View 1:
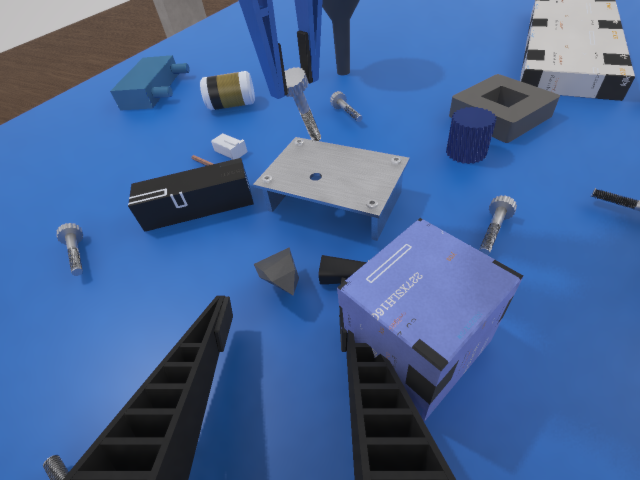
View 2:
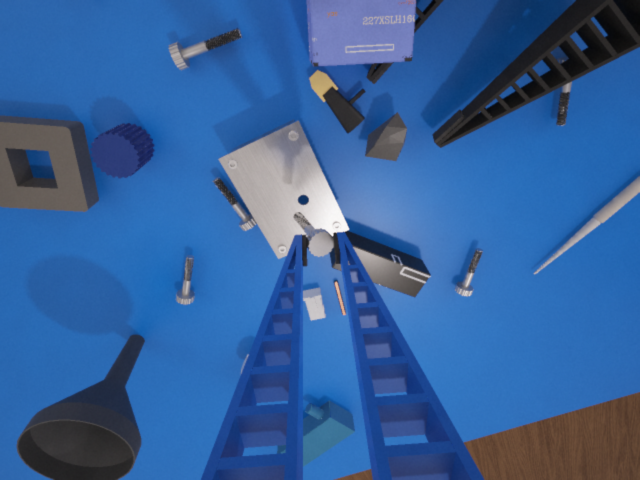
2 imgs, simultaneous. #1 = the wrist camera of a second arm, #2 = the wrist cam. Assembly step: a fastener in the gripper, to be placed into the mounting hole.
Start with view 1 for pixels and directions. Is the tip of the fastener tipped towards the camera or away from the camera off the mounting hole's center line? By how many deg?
away, 12°

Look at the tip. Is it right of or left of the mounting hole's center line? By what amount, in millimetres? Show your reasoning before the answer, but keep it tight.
Tip at (316, 138), mounting hole at (315, 176)
Gap along the axis ≈ 20.7 mm
Pushed straight in, it lands at (320, 173)
Its miss has a component of 5.2 px right
Scale that way ≈ 1.94 px/mm
Offset = 5.2 / 1.94 = 2.7 mm
Answer: right, 2.7 mm

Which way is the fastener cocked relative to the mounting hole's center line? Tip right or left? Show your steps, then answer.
Tip at (316, 138)
30 mm back along its center line: (294, 87)
If it were straight, that would be at (308, 75)
The difference has a component of 15.2 px left
At about 2.42 px/mm, that's 15.2 / 2.42 = 6.3 mm
Its tail end leans asin(6.3 / 30) = 12° that way, so its tip points right
Answer: right

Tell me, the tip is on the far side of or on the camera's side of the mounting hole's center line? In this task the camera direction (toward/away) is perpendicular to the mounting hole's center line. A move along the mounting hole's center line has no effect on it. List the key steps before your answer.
View 1: tip at (316, 138), mounting hole at (315, 176)
View 2: tip at (297, 216), mounting hole at (303, 200)
Let g be the gap along the axis, d the offset away from view 1's camera, and s the offset to the right in view 1
s ≈ 2.7 mm
In view 1 it looks 17.7 mm out along the axis: 0.8 g + 0.6 d - 0.01 s = 17.7
In view 2 it looks -3.4 mm across the axis (right is positive): -0.6 d - 0.8 s = -3.4
Solving: g = 20.6 mm, d = 2.1 mm
Answer: far side
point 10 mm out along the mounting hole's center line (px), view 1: (313, 160)
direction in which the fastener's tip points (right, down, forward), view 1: [0.28, 0.47, 0.84]
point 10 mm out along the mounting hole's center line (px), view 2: (303, 207)
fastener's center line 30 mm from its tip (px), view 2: (317, 240)
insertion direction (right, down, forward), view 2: [-0.06, -0.48, 0.87]
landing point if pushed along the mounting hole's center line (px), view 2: (297, 200)
